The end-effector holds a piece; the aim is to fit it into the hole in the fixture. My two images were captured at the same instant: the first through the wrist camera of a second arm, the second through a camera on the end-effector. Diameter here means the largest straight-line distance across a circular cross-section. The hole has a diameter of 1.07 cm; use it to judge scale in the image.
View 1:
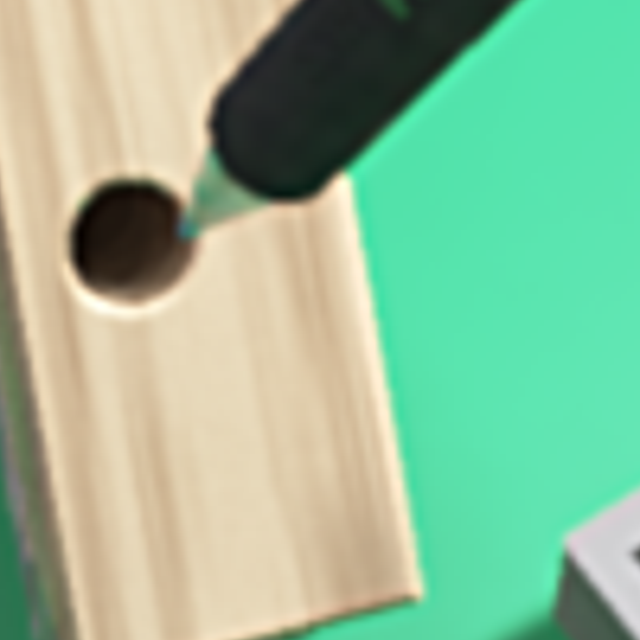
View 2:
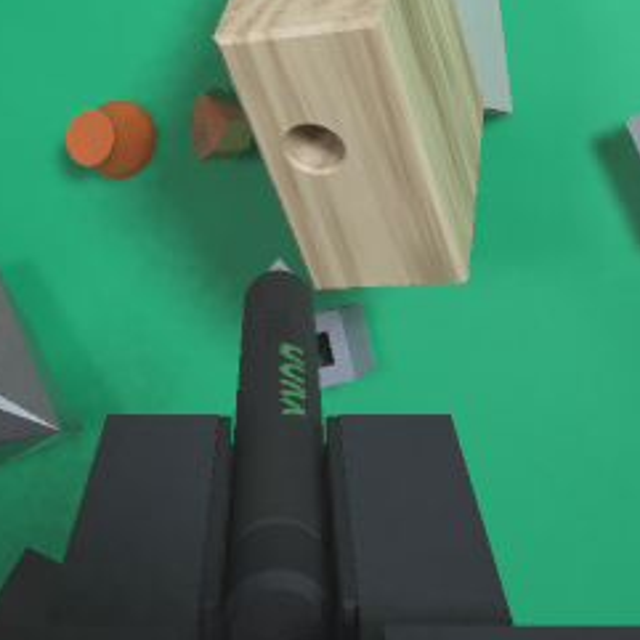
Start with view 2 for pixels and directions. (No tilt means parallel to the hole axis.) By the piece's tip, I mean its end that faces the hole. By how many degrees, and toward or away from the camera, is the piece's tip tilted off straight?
31 degrees, away from the camera.
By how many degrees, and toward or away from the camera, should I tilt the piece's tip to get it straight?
31 degrees, toward the camera.
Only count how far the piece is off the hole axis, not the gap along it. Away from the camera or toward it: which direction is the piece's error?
Toward the camera.
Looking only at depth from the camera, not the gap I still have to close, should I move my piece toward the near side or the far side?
Toward the far side.
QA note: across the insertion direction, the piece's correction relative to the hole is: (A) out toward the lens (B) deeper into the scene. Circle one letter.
B
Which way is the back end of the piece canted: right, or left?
It's canted right.
